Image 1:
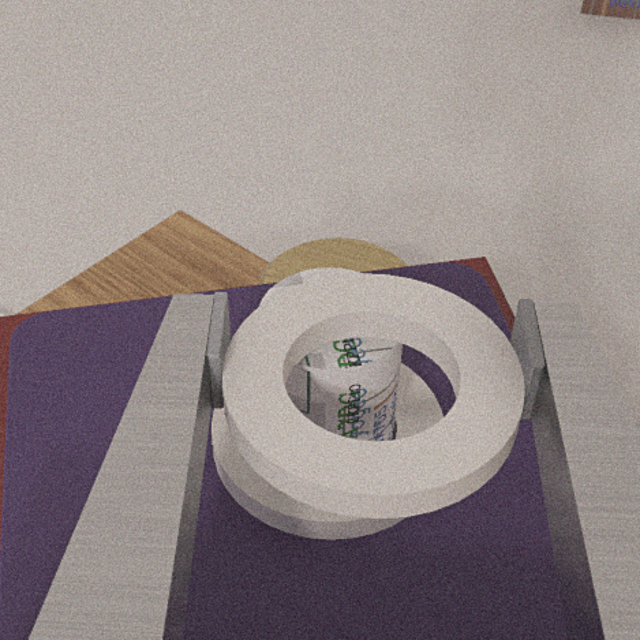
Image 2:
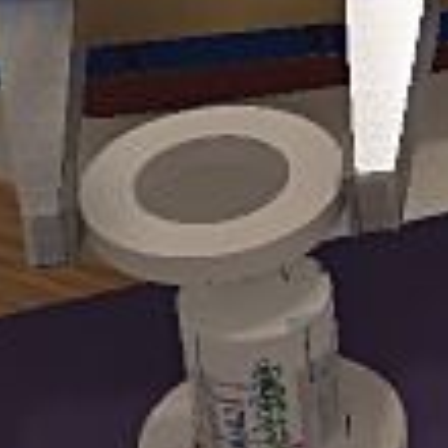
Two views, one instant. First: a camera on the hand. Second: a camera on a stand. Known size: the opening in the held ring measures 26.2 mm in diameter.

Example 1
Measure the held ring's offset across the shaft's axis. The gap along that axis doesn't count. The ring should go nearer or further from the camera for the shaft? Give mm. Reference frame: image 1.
Further, 20.8 mm.

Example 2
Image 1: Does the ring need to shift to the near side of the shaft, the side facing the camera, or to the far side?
far

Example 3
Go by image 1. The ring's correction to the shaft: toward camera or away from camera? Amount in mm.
Away from camera, 20.8 mm.

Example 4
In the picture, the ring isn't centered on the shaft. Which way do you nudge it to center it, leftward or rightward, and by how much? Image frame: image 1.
Leftward, 6.7 mm

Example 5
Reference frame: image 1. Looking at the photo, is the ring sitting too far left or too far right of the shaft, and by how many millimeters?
Too far right, 6.7 mm

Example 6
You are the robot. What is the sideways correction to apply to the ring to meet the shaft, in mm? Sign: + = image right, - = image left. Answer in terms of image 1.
-6.7 mm
